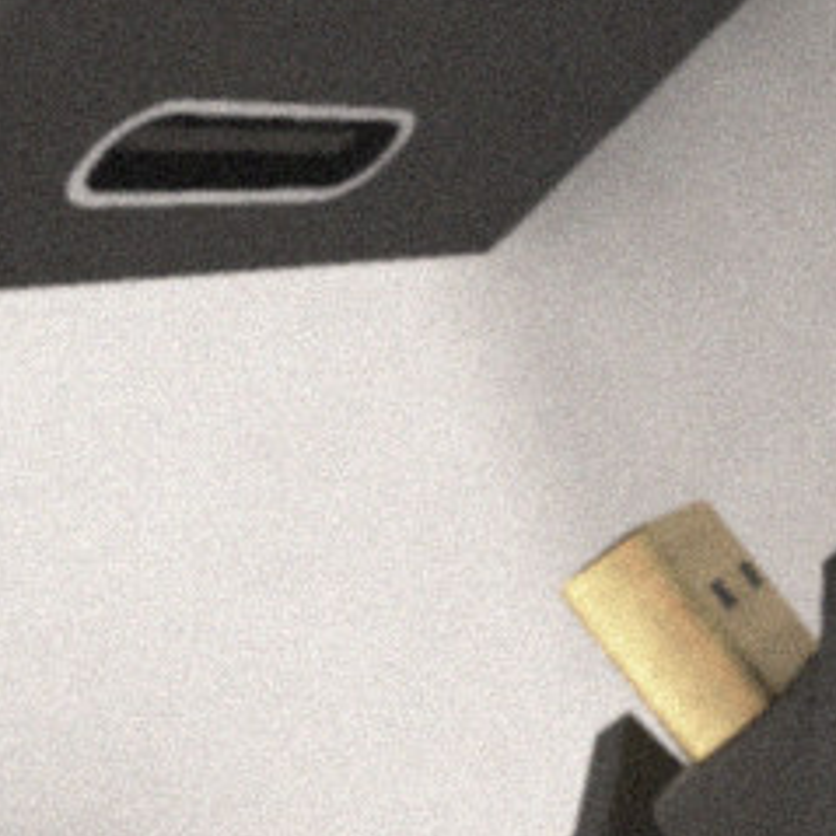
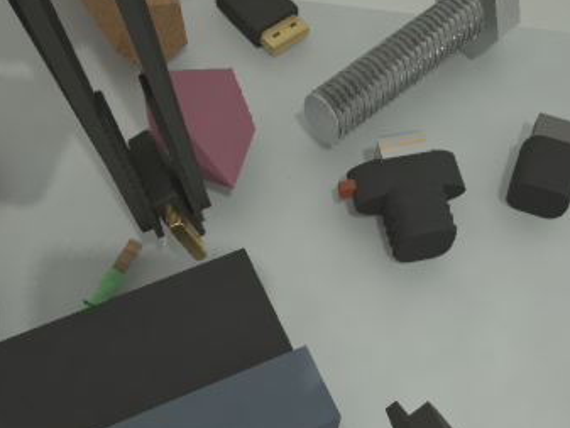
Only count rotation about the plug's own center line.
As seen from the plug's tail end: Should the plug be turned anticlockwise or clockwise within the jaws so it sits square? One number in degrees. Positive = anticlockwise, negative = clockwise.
11

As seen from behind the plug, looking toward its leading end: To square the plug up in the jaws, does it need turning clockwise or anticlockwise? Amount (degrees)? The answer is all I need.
11 degrees anticlockwise

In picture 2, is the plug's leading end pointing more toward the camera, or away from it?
Toward

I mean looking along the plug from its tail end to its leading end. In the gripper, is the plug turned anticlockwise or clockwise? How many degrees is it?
11 degrees clockwise
